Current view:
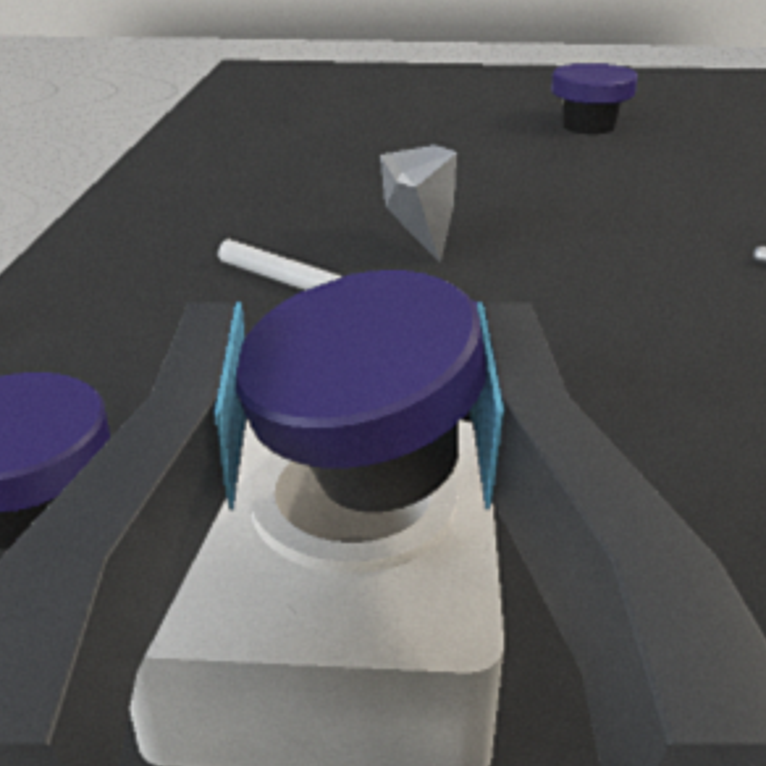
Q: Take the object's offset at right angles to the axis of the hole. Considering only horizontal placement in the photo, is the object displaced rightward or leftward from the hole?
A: It's displaced rightward.
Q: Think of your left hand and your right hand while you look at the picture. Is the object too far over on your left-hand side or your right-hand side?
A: It's too far over on the right-hand side.
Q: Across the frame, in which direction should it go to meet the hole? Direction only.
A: left
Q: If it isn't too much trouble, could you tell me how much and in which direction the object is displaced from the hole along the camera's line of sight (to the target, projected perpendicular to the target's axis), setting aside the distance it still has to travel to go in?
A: 5.7 mm toward the camera
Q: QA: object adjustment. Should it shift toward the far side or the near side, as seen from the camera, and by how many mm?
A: Far side, 5.7 mm
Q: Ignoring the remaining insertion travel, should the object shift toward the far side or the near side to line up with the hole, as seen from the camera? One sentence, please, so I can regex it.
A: It should shift toward the far side.
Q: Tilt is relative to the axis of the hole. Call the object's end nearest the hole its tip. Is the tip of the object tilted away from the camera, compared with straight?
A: Yes
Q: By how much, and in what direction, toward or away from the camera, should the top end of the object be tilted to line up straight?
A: 5° away from the camera
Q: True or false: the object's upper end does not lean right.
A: true
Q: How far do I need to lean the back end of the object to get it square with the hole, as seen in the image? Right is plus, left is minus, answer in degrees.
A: 13°
